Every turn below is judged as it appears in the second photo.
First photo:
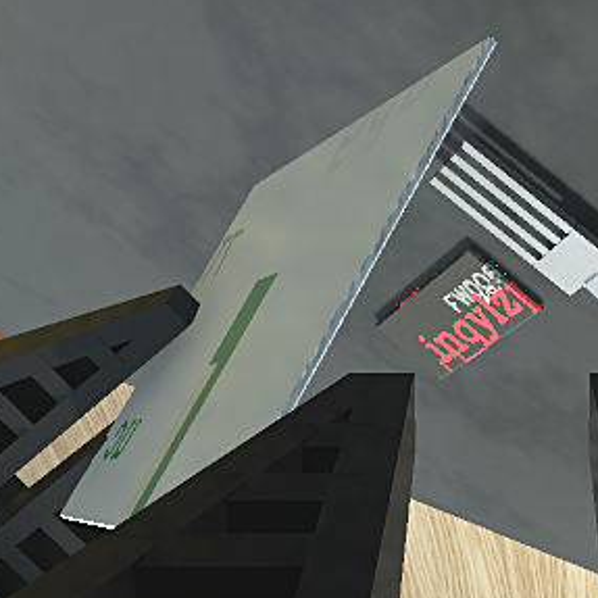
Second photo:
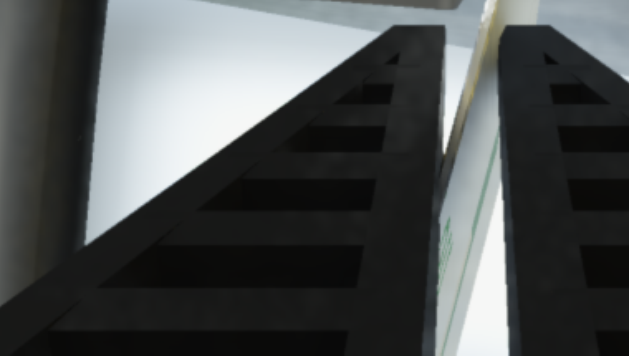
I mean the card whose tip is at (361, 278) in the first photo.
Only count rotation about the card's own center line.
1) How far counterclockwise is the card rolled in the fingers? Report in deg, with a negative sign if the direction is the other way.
-15
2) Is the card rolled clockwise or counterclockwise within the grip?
Clockwise
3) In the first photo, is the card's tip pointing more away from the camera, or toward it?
Toward
